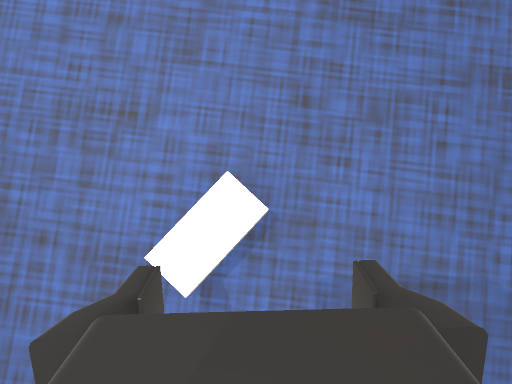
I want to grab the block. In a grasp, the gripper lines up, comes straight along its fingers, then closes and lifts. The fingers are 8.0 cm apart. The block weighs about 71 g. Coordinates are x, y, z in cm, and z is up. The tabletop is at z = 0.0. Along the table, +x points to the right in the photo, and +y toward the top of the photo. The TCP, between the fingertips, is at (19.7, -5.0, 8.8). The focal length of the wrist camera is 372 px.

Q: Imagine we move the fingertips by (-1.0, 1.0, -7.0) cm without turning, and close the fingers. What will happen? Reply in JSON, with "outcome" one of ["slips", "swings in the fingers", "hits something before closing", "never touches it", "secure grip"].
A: {"outcome": "hits something before closing"}

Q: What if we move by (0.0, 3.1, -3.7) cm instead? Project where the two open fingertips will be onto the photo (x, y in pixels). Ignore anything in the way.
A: (181, 218) and (332, 215)

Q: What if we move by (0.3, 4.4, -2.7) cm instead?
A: (183, 192) and (341, 188)

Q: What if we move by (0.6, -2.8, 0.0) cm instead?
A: (175, 359) and (368, 353)

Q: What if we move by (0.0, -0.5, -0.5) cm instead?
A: (164, 299) and (349, 294)

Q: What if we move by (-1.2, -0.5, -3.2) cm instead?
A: (153, 288) and (311, 284)

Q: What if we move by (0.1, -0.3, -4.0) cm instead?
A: (183, 283) and (334, 279)

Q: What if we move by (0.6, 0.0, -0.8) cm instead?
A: (180, 285) and (360, 281)

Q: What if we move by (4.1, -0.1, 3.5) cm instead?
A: (261, 307) and (505, 301)
